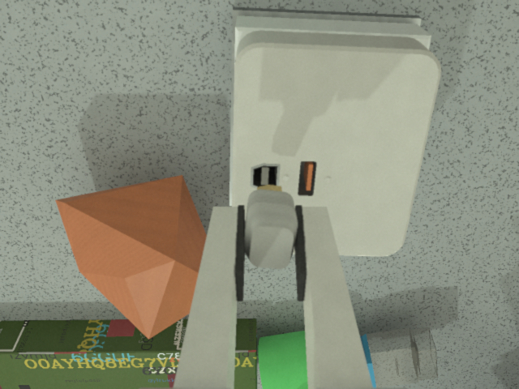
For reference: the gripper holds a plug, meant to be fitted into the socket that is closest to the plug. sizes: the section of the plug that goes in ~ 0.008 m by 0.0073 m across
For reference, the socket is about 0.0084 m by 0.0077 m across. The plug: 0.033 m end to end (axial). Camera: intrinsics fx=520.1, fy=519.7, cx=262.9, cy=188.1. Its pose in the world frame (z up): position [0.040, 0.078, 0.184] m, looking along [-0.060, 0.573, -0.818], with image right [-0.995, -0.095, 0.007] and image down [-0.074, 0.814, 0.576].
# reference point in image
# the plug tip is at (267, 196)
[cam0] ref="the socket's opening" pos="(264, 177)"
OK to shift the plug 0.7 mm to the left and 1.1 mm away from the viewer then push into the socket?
Not yet. That move goes the wrong way. Swing the plug's back end 7° away from the viewer, pivoting on its tip. Roll it 4° anticlockwise, as seen from its back end. Move the plug 0.7 mm to the left and 1.1 mm toward the viewer. Then guide it straight in.
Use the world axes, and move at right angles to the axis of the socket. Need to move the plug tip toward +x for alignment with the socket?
Yes
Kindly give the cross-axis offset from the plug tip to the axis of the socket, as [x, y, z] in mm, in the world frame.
[0.9, -1.0, -0.1]
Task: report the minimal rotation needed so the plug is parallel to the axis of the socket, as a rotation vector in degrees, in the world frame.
[-7, 0, 0]
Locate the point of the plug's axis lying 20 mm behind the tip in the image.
(269, 225)
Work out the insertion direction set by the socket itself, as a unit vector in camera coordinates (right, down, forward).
[-0.01, -0.49, 0.87]
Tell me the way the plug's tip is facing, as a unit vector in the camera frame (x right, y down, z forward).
[-0.02, -0.38, 0.93]
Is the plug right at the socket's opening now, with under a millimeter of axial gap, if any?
No
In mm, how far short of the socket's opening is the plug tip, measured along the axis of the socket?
10.5 mm
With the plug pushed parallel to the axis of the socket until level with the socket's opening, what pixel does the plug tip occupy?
(267, 180)
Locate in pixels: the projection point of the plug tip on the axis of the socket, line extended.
(265, 193)
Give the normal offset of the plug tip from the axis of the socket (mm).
1.3
